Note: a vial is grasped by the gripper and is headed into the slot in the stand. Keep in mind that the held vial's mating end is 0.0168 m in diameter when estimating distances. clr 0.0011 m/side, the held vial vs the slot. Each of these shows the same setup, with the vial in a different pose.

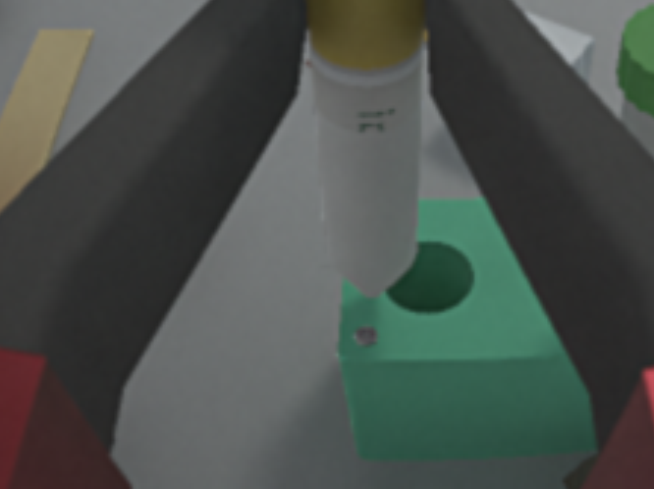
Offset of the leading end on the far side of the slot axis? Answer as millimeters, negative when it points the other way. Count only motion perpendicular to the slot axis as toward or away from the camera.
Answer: -4.2
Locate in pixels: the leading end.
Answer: (372, 289)

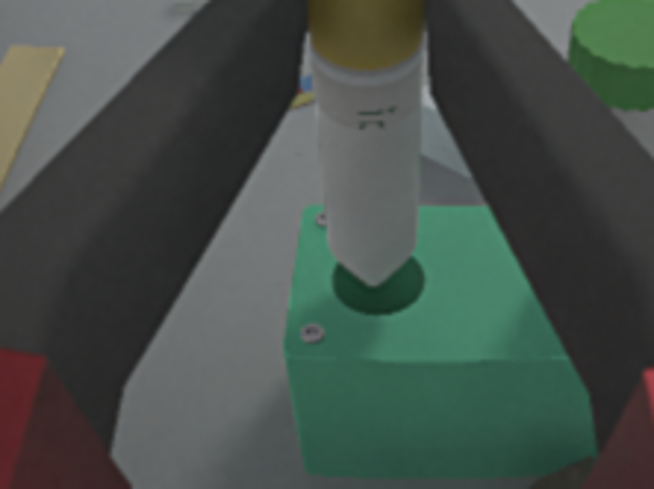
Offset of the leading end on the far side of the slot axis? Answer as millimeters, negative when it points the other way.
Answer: 0.4
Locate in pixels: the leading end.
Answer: (373, 276)
